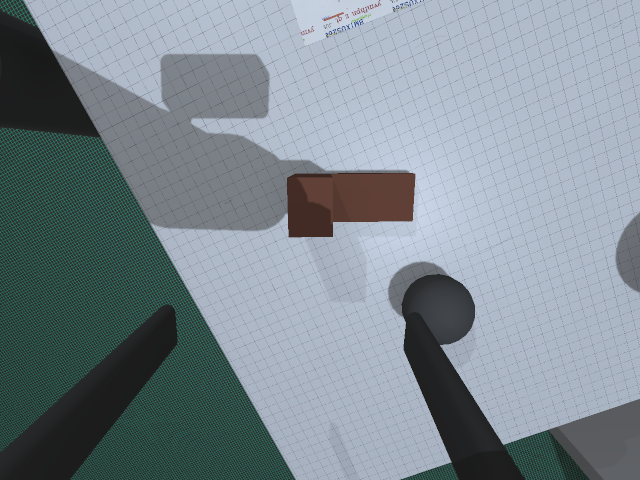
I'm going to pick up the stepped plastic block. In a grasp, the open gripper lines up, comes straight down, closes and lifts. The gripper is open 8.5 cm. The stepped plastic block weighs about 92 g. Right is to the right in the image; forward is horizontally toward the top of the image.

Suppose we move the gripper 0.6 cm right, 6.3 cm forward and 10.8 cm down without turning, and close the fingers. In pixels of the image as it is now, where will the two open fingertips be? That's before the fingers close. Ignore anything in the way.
(248, 155) and (379, 159)

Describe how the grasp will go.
The fingers miss it, and close on air.

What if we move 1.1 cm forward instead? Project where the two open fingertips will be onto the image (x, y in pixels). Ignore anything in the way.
(174, 297) and (405, 304)

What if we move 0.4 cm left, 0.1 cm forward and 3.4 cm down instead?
(200, 287) and (378, 292)
